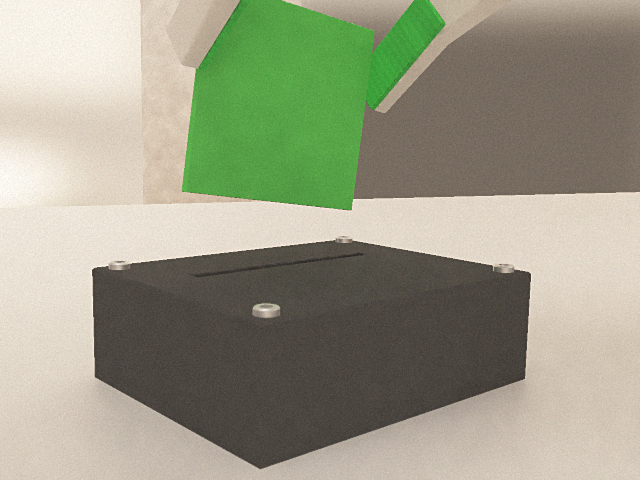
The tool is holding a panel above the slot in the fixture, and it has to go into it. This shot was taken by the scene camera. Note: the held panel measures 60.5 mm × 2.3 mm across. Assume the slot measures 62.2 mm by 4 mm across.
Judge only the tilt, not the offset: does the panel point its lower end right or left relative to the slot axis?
left
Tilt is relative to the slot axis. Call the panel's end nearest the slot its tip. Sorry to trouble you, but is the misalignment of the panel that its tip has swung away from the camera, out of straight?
No
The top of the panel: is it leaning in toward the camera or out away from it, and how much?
Out away from the camera, 5 degrees
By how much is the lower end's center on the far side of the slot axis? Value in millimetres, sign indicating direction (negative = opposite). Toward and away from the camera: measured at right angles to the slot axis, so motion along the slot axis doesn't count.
1.3
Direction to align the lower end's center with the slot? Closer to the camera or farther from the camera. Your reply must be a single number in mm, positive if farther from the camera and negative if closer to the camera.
-1.3
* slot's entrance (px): [286, 263]
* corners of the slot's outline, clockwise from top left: [190, 274], [358, 252], [367, 254], [198, 277]
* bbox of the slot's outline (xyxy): [190, 252, 367, 277]
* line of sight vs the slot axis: 80 deg
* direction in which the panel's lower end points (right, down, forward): [-0.13, 0.99, 0.06]
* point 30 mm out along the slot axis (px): [287, 159]
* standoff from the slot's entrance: 17.7 mm
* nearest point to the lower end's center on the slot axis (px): [286, 202]
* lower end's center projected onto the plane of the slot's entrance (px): [273, 262]
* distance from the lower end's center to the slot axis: 4.0 mm
